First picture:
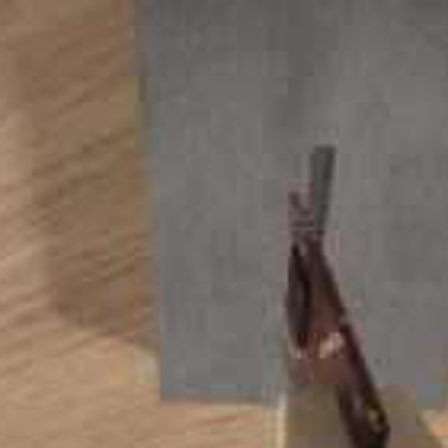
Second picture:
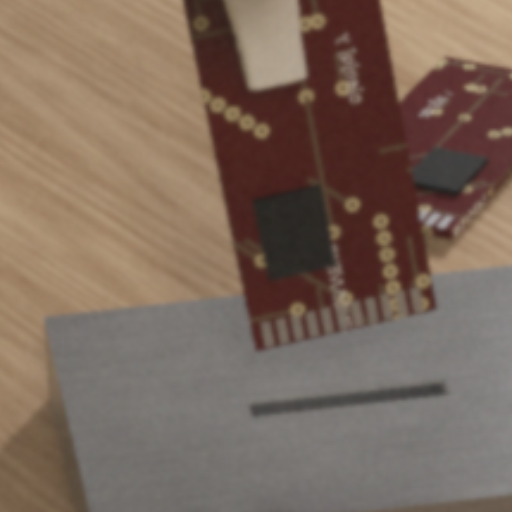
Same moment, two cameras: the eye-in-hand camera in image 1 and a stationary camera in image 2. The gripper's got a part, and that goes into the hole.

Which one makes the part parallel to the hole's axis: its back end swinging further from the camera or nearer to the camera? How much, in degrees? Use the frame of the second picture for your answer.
5° nearer

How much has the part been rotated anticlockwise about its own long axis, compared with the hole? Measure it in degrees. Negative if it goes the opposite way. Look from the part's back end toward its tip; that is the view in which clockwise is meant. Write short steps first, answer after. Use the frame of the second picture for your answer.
Across its tip, its midline runs from [255, 350] to [436, 308]
Matched to the hole, that would run from [255, 350] to [436, 307]
So it's rolled about 1° clockwise
=> -1

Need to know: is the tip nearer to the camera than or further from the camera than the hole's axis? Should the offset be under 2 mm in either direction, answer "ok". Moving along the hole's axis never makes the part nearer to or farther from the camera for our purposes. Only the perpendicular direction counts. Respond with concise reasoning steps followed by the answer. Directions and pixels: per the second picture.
The second picture: tip at [345, 329], hole at [347, 397]
The first picture: tip at [288, 267], hole at [315, 221]
Let g be the gap along the axis, d the offset away from the second picture's camera, and s the offset to the right in the second picture
s ≈ 0.0 mm
In the second picture it looks 9.0 mm out along the axis: 0.85 g + 0.53 d = 9.0
In the first picture it looks -4.5 mm across the axis (right is positive): 0.94 d - 0.33 s = -4.5
Solving: g = 13.6 mm, d = -4.8 mm
=> nearer
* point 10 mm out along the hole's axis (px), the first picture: [318, 258]
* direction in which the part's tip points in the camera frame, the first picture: [-0.01, -0.61, 0.79]
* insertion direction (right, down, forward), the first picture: [0.09, -0.71, 0.70]
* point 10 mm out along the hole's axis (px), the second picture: [346, 333]
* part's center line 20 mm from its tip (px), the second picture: [318, 191]
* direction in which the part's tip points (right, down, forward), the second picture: [0.20, 0.86, 0.47]
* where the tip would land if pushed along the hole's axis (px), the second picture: [347, 416]
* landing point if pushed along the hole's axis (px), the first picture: [286, 216]

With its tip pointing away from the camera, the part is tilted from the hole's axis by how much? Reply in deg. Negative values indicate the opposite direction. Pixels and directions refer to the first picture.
7

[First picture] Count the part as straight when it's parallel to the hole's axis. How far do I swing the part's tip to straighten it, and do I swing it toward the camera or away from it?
7°, toward the camera

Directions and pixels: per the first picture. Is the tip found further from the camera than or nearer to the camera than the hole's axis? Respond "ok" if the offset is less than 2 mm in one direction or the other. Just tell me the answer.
ok

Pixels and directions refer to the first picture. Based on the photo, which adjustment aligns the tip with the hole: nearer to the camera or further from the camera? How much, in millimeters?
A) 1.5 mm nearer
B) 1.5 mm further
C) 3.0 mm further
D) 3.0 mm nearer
B
